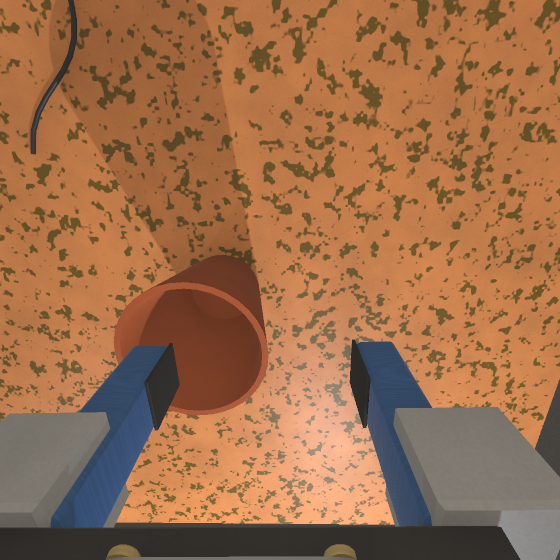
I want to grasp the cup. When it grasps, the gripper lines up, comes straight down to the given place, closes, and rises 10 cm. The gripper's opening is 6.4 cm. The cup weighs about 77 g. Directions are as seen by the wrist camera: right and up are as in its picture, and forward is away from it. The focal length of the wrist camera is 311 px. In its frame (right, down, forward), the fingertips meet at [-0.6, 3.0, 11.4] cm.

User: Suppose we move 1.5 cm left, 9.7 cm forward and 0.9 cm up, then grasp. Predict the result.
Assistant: It's held firmly, and lifts cleanly.

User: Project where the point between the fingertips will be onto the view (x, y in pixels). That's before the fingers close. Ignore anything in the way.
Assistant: [248, 312]

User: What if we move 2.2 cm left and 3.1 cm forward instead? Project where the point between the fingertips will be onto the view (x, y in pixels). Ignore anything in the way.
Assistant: [220, 345]

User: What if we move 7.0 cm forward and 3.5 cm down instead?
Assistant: [269, 391]
